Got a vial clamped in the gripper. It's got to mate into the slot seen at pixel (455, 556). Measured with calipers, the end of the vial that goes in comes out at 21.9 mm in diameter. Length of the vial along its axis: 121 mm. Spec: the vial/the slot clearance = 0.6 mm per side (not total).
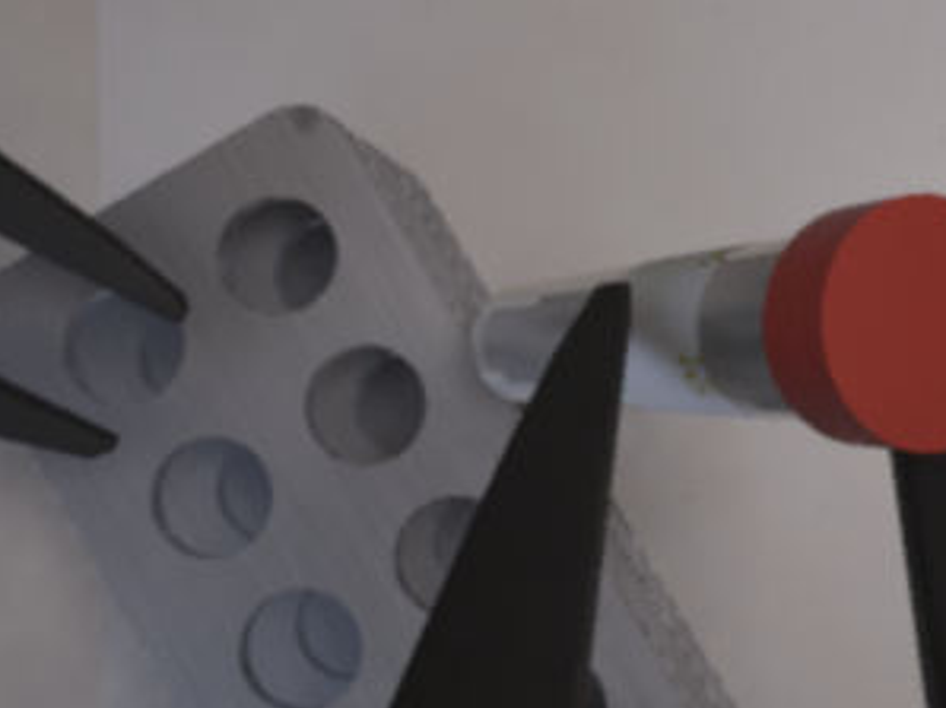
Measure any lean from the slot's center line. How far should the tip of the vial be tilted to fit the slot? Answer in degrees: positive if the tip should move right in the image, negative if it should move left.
+29°
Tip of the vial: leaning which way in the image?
Left
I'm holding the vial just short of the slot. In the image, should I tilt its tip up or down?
Down
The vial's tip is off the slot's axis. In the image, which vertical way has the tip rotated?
Up
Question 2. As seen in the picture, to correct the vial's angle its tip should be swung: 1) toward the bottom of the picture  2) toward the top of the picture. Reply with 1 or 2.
1
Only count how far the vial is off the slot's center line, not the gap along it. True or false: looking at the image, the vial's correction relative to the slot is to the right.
False
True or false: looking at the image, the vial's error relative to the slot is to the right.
True
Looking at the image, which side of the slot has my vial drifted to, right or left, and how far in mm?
Right, 15.0 mm
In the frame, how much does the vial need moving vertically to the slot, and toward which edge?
40.0 mm, toward the bottom edge
